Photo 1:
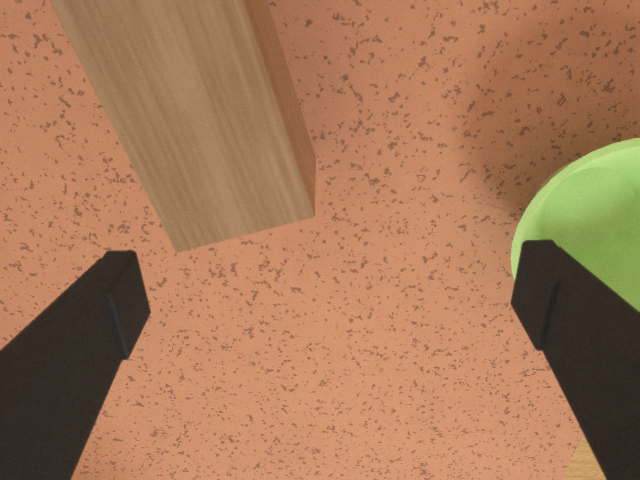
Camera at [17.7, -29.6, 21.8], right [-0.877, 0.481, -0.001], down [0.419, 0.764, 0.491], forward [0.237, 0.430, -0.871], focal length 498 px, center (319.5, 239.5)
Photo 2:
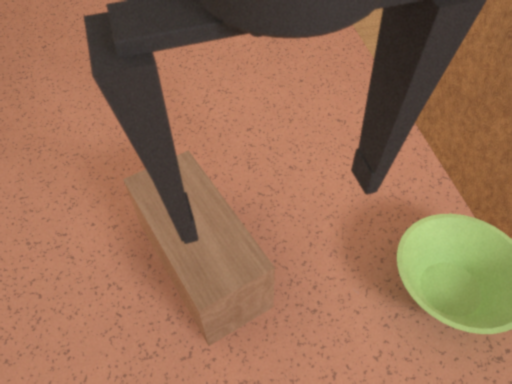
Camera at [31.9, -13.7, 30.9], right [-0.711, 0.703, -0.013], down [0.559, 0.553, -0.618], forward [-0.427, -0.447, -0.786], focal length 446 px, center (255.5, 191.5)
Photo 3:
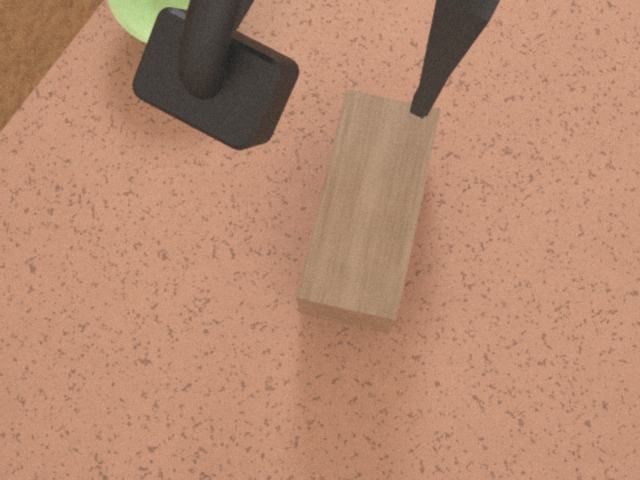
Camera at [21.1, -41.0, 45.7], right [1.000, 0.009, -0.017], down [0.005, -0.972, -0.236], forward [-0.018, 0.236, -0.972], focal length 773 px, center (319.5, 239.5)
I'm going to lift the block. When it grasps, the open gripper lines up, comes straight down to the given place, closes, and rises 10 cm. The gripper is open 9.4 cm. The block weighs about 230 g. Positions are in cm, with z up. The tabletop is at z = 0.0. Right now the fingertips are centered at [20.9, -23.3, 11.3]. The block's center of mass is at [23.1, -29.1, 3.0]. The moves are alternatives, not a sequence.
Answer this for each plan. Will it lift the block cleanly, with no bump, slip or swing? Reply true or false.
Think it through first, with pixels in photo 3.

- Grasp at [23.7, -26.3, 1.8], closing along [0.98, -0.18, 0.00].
Open fingertips: [300, 162] and [456, 190]
Their height above the table: 1.8 cm
Way in: clear.
The fingers overlap it by 4.2 cm from their tips.
Width at the pads: 5.3 cm
Once gripped, the pads press on it head-on.
Weight: about 230 g
Center of mass: [367, 215], 2.8 cm horizontally from the middle of where it's gripped
The pads can hold that.
Answer: true

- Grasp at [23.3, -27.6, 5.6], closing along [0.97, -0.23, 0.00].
Open fingertips: [290, 156] and [459, 195]
Their height above the table: 5.6 cm
Way in: clear.
The fingers overlap it by 0.4 cm from their tips.
Width at the pads: 5.3 cm
Once gripped, the pads press on it head-on.
Weight: about 230 g
Center of mass: [367, 215], 1.6 cm horizontally from the middle of where it's gripped
The pads can hold that.
Answer: true

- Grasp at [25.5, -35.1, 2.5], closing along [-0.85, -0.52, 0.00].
Open fingertips: [340, 364] and [482, 278]
Their height above the table: 2.5 cm
Way in: clear.
The fingers overlap it by 3.4 cm from their tips.
They meet a corner or a slope.
That's too steep for friction to hold.
Answer: false

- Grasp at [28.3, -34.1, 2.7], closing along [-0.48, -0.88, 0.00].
Open fingertips: [422, 378] and [498, 232]
Their height above the table: 2.7 cm
Way in: clear.
Between the pads: nothing. They close 1.9 cm to the side of it.
Answer: false

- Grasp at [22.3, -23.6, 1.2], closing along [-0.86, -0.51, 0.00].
Open fingertips: [287, 173] and [419, 100]
Their height above the table: 1.2 cm
Way in: clear.
The fingers overlap it by 4.8 cm from their tips.
They meet a corner or a slope.
That's too steep for friction to hold.
Answer: false
